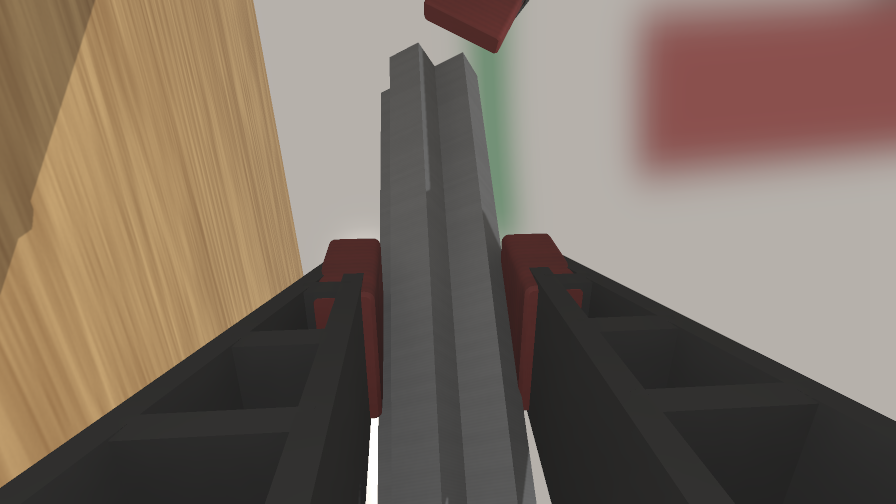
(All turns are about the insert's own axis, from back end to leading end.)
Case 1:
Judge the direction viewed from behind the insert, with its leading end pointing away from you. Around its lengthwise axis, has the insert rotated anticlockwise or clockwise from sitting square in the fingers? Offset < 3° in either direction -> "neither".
Anticlockwise
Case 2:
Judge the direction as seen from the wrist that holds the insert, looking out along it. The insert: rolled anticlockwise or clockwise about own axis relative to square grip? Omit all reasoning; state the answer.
Anticlockwise
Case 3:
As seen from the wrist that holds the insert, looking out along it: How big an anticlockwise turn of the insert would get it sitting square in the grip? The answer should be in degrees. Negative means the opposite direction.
-31
